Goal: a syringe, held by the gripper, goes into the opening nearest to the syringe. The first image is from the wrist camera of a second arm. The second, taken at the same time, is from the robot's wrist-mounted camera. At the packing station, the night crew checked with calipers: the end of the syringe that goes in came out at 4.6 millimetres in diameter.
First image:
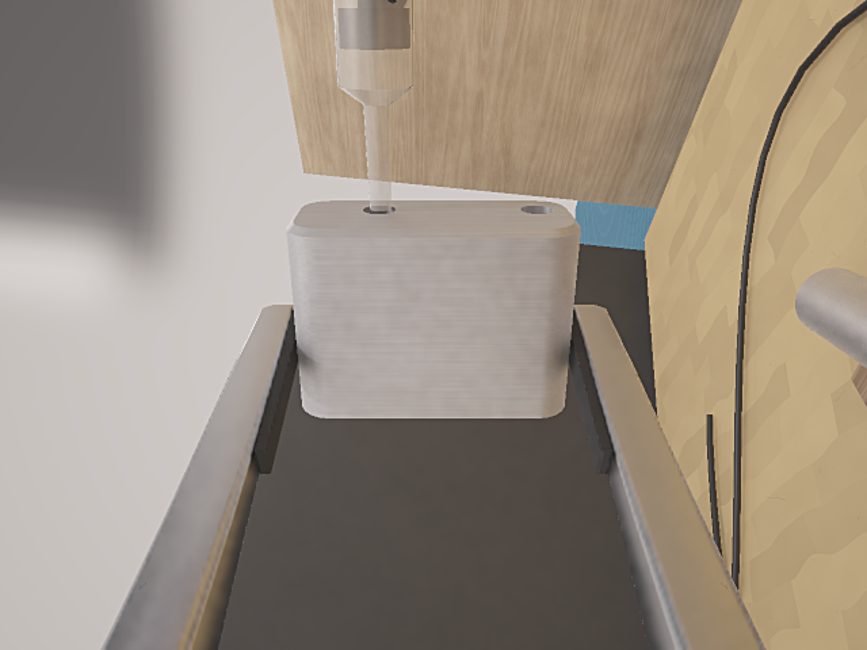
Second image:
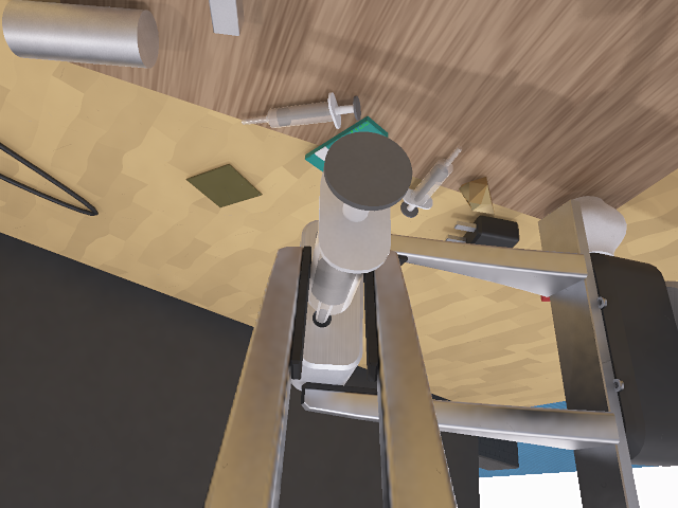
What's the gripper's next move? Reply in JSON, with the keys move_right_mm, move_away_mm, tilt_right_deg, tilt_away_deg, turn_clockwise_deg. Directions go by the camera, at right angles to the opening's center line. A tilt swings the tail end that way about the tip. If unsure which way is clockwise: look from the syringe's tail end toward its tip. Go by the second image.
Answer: {"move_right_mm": 0.2, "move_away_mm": -0.1, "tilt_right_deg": 0, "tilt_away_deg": 0, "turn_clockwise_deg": 0}
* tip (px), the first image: [380, 208]
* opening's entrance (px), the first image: [379, 209]
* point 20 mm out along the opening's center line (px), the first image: [375, 94]
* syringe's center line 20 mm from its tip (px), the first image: [376, 93]
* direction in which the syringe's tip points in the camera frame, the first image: [0.00, 0.91, 0.42]
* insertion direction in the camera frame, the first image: [0.00, 0.91, 0.42]
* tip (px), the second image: [321, 317]
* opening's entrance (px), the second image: [322, 318]
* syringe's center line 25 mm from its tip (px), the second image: [331, 287]
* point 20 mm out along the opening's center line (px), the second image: [329, 295]
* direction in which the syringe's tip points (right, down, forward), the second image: [-0.13, 0.43, 0.90]
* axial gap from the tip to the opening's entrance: 0.2 mm
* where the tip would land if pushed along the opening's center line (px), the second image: [321, 317]
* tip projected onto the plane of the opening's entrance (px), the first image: [380, 209]
